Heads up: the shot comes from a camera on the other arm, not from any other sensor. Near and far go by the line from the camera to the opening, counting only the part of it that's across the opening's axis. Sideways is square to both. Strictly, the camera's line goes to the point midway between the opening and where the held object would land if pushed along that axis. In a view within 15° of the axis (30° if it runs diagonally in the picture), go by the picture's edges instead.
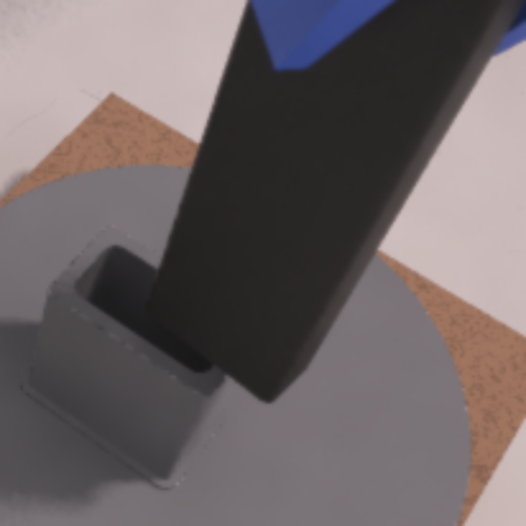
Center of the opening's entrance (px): (156, 307)
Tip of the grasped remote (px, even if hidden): (225, 336)
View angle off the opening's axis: 36°
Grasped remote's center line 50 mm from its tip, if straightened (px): (299, 183)
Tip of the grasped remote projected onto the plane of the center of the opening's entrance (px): (215, 356)
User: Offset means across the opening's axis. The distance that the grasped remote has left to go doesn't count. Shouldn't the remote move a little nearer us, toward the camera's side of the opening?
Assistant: No
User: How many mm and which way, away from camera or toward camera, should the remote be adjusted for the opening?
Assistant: 6 mm away from the camera.
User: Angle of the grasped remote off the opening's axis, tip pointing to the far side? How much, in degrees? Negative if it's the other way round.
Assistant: -1
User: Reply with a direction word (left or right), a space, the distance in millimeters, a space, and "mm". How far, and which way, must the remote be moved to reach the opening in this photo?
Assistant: left 16 mm
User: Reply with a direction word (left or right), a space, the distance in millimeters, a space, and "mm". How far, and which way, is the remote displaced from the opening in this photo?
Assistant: right 16 mm
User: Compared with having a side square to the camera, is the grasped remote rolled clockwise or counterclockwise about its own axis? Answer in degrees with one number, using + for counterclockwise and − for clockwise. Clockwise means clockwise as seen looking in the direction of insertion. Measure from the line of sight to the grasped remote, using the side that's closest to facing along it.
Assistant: -18
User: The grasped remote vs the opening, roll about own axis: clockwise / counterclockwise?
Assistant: Clockwise
